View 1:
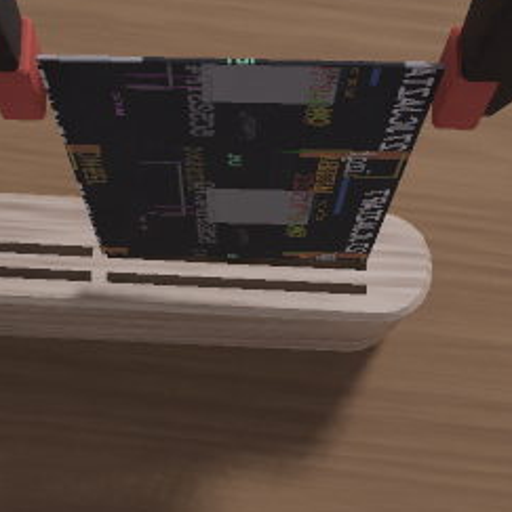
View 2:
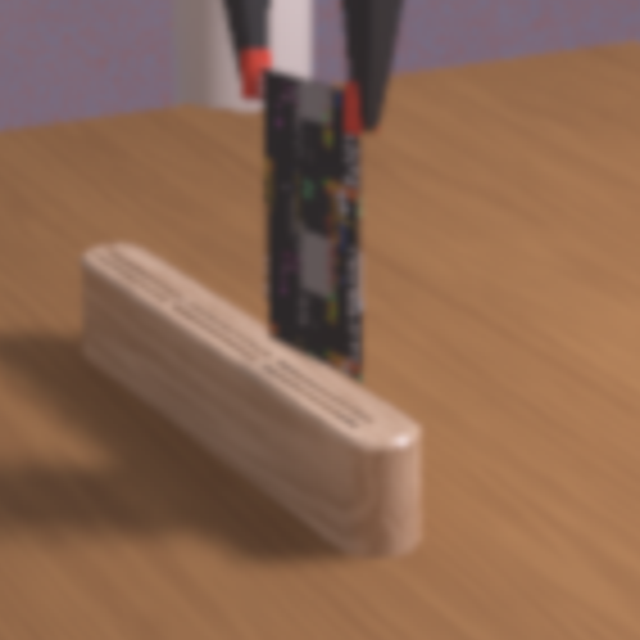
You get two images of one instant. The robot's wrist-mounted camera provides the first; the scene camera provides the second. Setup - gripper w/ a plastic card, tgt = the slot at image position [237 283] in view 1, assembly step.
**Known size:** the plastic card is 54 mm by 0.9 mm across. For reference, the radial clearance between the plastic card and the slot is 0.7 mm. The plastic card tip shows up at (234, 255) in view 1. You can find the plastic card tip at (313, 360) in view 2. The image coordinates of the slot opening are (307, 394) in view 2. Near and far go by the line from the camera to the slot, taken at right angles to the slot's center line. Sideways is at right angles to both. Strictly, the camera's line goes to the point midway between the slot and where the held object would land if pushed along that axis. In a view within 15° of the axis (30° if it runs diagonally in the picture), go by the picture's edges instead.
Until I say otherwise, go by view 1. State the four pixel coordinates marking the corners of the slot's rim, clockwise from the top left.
(107, 271), (366, 284), (366, 295), (106, 282)

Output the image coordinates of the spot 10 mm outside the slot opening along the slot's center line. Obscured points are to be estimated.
(242, 271)

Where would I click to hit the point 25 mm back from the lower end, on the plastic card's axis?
(235, 215)

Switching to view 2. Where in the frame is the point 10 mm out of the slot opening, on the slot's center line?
(307, 363)

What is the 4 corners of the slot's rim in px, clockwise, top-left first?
(258, 364), (264, 363), (359, 426), (352, 427)

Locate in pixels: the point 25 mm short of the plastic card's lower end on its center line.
(312, 279)

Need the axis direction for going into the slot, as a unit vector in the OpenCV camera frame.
[-0.01, 0.95, 0.30]

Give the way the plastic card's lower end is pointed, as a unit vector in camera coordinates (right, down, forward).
[0.01, 0.98, 0.21]

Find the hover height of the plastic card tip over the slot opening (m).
0.0098

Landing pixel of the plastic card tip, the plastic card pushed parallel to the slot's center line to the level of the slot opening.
(313, 390)

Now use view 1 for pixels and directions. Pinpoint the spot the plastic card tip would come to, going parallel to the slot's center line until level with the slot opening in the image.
(229, 267)

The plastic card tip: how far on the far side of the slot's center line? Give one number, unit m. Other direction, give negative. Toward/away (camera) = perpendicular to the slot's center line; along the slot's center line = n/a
0.0026

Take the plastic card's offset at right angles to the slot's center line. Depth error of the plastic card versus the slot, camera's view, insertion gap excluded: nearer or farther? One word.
farther

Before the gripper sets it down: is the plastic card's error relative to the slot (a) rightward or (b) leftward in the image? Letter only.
b

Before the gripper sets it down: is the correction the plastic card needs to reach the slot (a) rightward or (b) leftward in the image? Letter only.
a

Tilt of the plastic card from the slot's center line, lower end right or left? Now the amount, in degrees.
6° right

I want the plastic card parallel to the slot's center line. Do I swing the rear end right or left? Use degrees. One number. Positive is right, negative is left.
6

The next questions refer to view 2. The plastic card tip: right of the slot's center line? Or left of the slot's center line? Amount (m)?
0.0020 m right

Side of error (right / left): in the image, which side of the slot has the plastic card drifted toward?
Right
